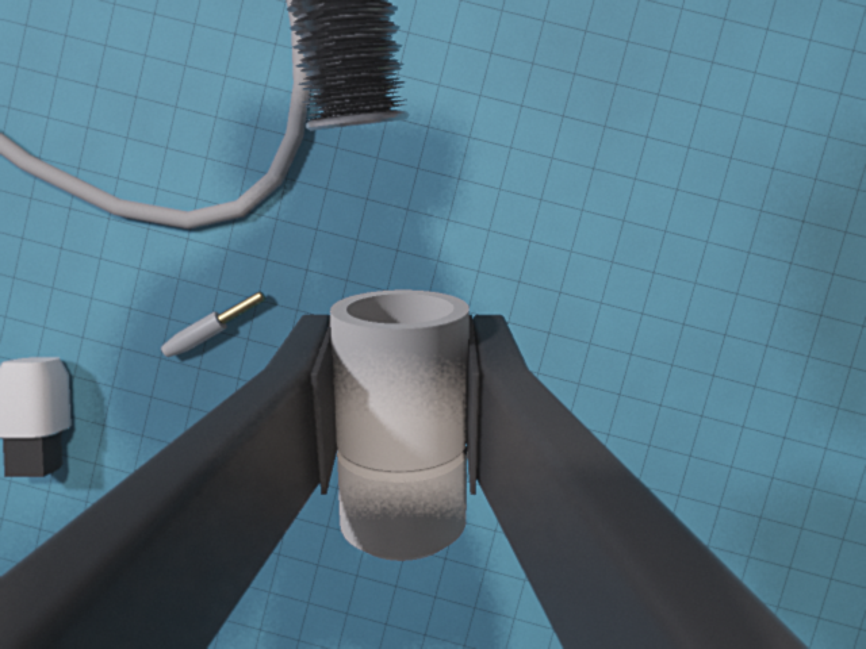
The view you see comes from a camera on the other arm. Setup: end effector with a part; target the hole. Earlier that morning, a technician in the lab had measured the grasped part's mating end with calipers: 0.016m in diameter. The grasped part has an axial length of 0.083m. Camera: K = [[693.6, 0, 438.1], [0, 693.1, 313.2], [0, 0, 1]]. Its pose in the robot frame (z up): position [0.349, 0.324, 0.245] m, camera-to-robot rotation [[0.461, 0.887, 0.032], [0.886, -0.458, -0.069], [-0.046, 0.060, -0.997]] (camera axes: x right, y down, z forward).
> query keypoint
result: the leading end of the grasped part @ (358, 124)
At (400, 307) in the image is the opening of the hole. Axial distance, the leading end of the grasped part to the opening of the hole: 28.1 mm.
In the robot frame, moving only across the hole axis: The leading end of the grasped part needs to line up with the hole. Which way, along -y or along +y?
+y

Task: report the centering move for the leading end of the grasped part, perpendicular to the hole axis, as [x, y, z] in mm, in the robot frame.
[2.9, 5.1, 0.9]

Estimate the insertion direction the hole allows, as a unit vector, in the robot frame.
[0.86, -0.46, -0.23]

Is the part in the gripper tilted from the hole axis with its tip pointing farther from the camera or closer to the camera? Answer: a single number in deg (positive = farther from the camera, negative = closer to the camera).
-2

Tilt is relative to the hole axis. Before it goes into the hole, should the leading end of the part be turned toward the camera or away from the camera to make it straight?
away

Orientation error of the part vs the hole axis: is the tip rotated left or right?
right

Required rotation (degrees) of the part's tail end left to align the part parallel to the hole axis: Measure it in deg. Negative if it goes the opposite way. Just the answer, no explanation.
-6

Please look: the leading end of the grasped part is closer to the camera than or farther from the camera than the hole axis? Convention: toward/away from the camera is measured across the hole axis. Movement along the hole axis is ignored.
farther

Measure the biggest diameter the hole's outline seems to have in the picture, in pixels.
107 px

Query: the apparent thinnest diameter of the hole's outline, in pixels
30 px

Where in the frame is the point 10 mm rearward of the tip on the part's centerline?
(349, 54)

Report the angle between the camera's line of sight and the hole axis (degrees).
74°

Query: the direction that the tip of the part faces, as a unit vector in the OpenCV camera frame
[0.11, 0.96, 0.26]

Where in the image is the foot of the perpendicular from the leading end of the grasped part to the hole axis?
(397, 125)

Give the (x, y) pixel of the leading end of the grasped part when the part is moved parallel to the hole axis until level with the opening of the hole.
(364, 305)
